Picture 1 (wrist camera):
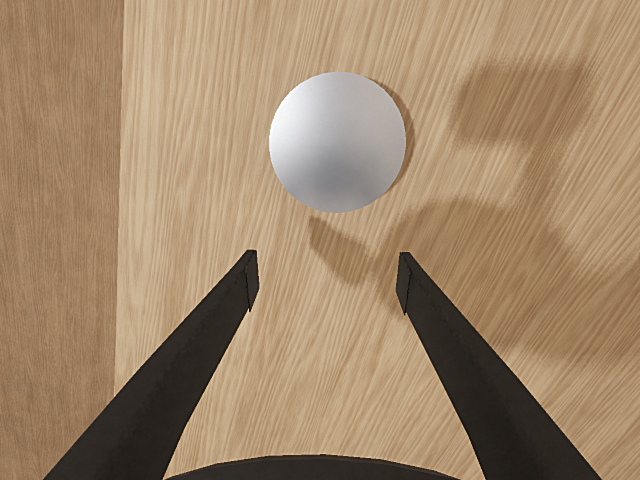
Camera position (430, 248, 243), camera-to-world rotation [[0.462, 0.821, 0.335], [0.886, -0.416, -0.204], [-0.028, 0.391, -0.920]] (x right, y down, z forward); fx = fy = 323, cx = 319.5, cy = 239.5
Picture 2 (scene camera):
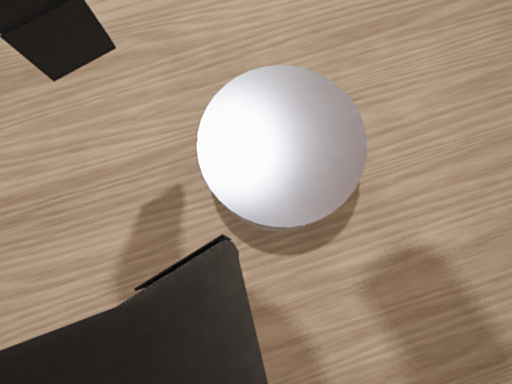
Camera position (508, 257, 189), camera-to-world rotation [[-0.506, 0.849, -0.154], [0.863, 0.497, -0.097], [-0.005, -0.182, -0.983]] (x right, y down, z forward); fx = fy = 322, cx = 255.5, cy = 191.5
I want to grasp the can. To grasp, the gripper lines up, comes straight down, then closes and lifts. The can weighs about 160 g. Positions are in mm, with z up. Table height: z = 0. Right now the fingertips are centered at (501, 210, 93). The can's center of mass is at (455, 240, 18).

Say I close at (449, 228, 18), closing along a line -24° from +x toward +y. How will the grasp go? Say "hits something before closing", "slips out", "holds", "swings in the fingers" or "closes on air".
hits something before closing
